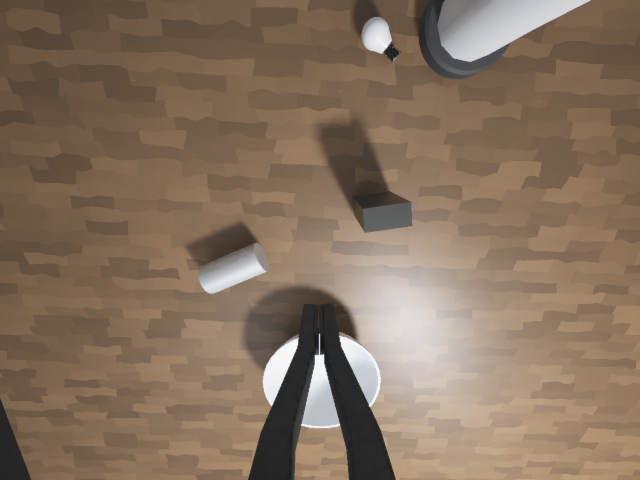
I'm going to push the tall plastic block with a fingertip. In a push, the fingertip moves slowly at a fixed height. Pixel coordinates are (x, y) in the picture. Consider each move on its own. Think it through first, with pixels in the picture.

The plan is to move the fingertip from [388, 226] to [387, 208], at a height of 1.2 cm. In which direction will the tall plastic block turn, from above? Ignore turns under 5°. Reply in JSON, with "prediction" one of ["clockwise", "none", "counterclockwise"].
Center of mass: [378, 209]
Looking along the push, its line passes 1.6 cm right of the center of mass.
Pushing on the right turns it counterclockwise.
Answer: {"prediction": "counterclockwise"}

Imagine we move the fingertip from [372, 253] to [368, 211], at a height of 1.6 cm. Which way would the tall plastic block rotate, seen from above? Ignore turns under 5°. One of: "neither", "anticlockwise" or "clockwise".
Center of mass: [378, 209]
Looking along the push, its line passes 0.7 cm left of the center of mass.
Pushing on the left turns it clockwise.
Answer: clockwise
